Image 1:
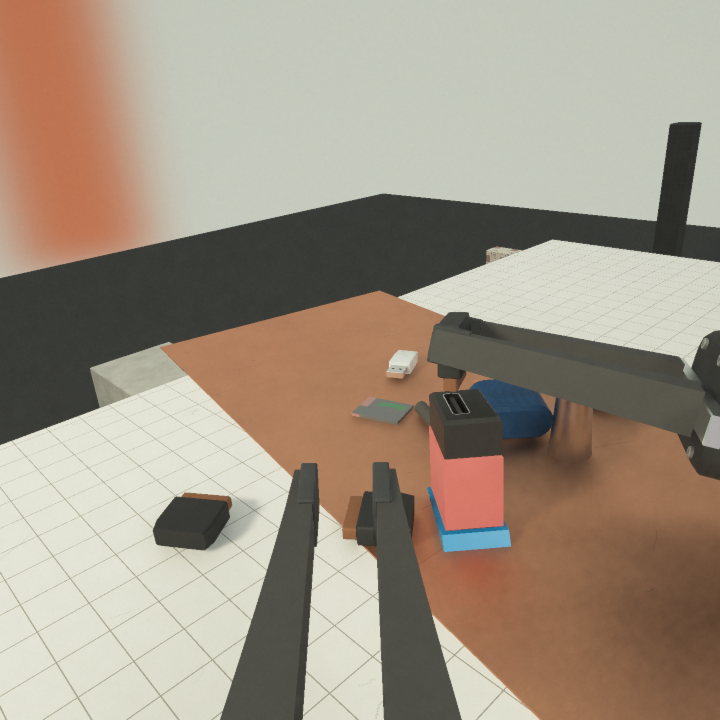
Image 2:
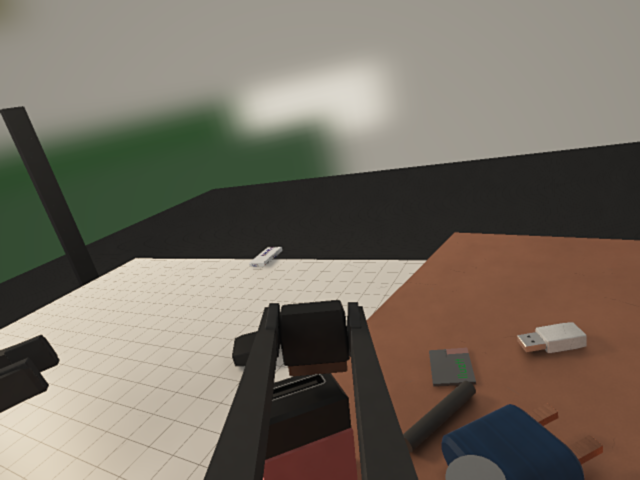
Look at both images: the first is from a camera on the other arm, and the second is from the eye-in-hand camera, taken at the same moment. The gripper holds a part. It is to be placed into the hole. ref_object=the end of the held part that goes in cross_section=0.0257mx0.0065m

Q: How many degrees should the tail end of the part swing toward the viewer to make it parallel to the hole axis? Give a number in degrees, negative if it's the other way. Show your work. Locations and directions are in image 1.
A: Leading end at x=455, y=382
30 mm back along its center line: x=453, y=320
If it were straight, that would be at x=454, y=320
The difference has a component of 0.1 px toward the viewer
At about 0.5 px/mm, that's 0.1 / 0.5 = 0.2 mm
Its tail end leans asin(0.2 / 30) = 0° that way
=> 0
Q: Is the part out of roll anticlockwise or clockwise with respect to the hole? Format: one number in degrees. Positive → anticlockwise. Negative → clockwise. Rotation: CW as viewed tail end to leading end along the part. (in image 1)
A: -22
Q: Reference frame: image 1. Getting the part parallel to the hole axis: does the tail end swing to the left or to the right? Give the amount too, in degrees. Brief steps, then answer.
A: Leading end at x=455, y=382
30 mm back along its center line: x=453, y=320
If it were straight, that would be at x=454, y=320
The difference has a component of 0.3 px to the left
At about 2.22 px/mm, that's 0.3 / 2.22 = 0.1 mm
Its tail end leans asin(0.1 / 30) = 0° that way
=> 0 degrees
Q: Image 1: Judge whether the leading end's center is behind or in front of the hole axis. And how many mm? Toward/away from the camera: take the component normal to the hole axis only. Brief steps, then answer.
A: Image 1: leading end at x=455, y=382, hole at x=455, y=403
Image 2: leading end at x=318, y=370, hole at x=295, y=387
Let g be the gap along the axis, d the offset away from image 1's camera, and s the offset to the right in image 1
s ≈ 0.0 mm
In image 1 it looks 9.8 mm out along the axis: 0.94 g + 0.35 d = 9.8
In image 2 it looks 11.2 mm across the axis (right is positive): 1.0 d + 0.04 s = 11.2
Solving: g = 6.3 mm, d = 11.2 mm
=> behind, 11.2 mm
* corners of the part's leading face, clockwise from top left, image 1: x=453, y=373, x=467, y=374, x=457, y=392, x=443, y=391
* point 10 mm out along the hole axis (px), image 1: x=455, y=382
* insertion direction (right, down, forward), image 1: [0.07, 0.95, 0.29]
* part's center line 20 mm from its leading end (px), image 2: x=313, y=330
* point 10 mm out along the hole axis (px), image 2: x=292, y=367
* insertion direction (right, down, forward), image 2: [0.10, 0.95, 0.29]
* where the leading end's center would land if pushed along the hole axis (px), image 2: x=319, y=382
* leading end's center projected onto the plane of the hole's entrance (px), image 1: x=455, y=394
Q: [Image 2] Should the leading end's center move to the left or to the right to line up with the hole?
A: left
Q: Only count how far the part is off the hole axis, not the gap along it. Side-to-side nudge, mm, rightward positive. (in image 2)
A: -11.2 mm
